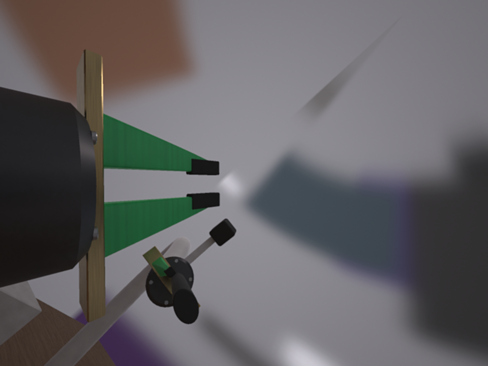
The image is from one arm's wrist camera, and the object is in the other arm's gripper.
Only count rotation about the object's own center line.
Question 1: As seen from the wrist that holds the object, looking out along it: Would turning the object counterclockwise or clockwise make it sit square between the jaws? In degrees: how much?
Clockwise, 9 deg
